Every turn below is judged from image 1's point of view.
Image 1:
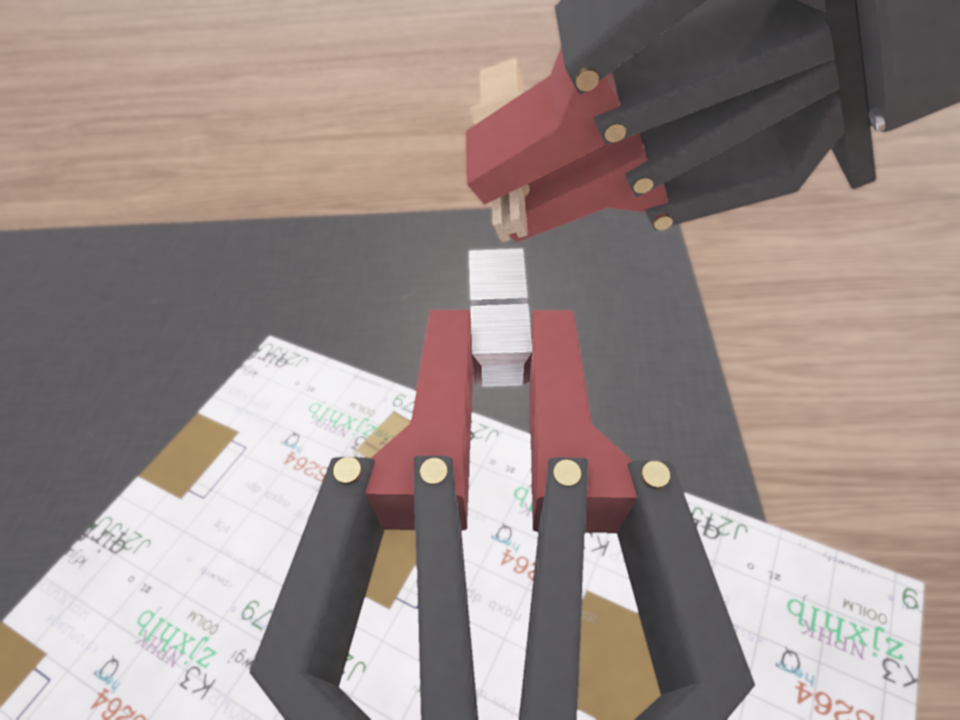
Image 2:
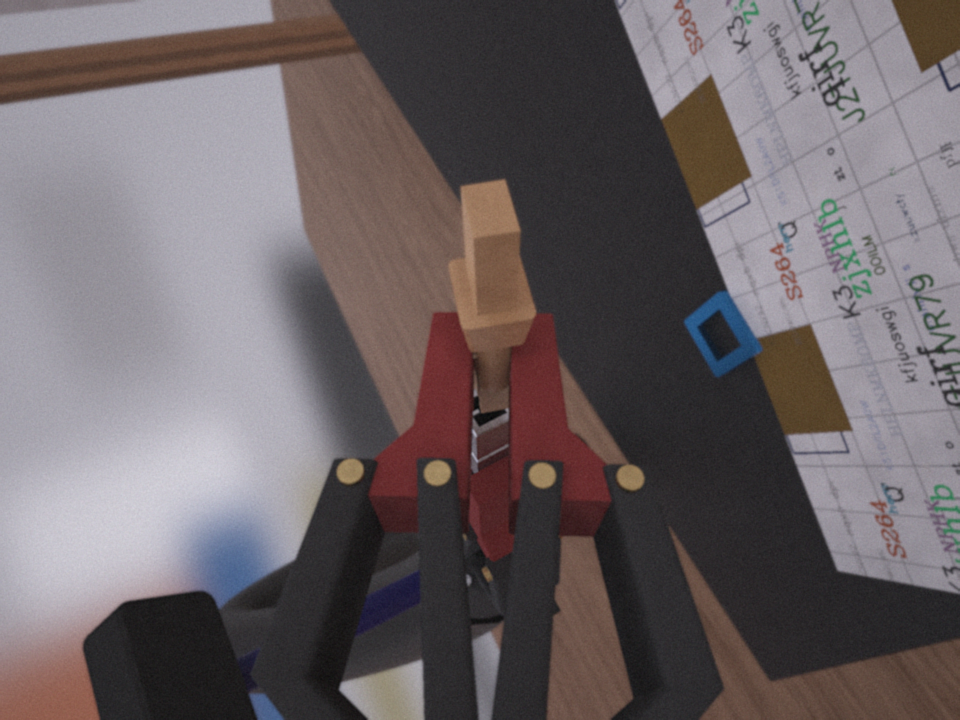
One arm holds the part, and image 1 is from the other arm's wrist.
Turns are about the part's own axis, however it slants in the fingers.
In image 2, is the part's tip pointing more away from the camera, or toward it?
away

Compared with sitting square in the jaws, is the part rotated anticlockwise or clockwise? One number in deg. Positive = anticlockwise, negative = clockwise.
-12.2

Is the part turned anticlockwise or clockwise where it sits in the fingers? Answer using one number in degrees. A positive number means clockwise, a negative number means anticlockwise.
12.2
